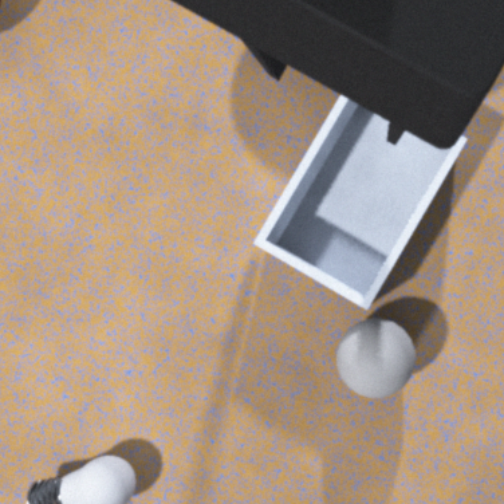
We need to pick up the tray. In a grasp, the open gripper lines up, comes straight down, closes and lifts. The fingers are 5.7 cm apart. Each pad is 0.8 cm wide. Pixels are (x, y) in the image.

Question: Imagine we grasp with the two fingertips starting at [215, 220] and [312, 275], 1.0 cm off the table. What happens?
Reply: A finger hits the tray on the way in.
